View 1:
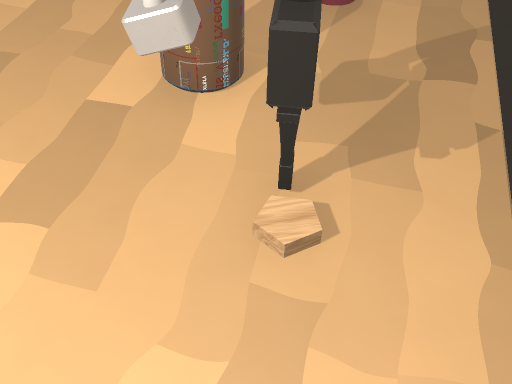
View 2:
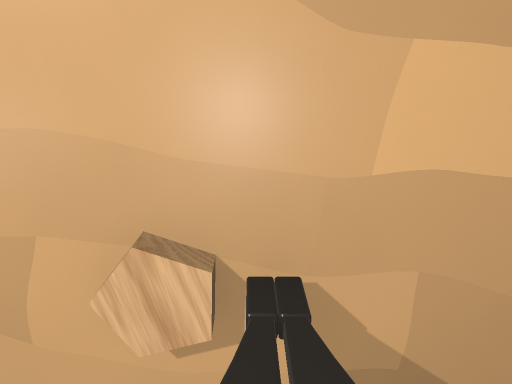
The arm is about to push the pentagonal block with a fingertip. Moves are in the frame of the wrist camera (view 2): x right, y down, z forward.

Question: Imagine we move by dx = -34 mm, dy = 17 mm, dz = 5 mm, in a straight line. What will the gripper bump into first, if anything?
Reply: The pentagonal block

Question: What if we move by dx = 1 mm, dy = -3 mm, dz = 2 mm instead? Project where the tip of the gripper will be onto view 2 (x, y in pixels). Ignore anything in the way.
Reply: (274, 276)
